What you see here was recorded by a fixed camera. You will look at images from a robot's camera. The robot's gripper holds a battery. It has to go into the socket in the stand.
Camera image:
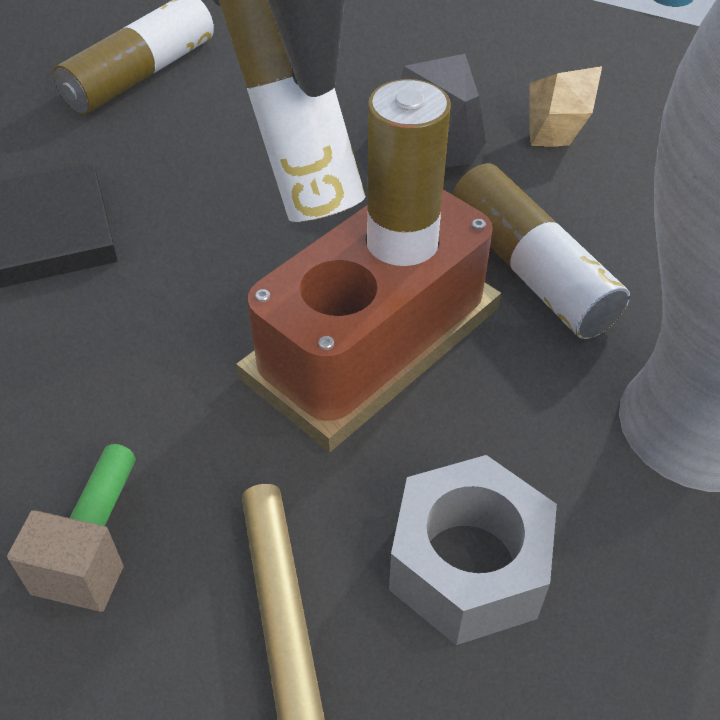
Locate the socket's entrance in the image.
[338, 287]
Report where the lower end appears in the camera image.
[327, 208]
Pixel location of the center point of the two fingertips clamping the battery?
[270, 42]
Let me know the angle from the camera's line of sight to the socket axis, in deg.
44
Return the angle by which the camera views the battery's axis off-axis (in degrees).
79
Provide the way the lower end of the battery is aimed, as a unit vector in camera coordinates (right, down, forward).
[0.28, 0.90, 0.35]
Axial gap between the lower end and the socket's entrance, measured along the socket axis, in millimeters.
25.9 mm
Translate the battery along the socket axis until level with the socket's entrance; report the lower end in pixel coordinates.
[329, 278]
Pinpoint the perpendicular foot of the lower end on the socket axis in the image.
[336, 217]
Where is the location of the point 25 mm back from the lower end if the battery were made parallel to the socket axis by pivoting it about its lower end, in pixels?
[324, 129]
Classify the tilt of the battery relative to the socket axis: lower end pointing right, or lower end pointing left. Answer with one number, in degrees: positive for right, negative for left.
15
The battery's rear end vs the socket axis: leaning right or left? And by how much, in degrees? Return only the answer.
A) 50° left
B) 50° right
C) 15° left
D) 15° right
C
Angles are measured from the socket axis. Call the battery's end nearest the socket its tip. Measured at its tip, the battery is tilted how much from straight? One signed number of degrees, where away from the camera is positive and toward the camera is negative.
-30°
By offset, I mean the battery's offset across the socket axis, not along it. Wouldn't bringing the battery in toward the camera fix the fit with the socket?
Yes
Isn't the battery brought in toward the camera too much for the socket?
No
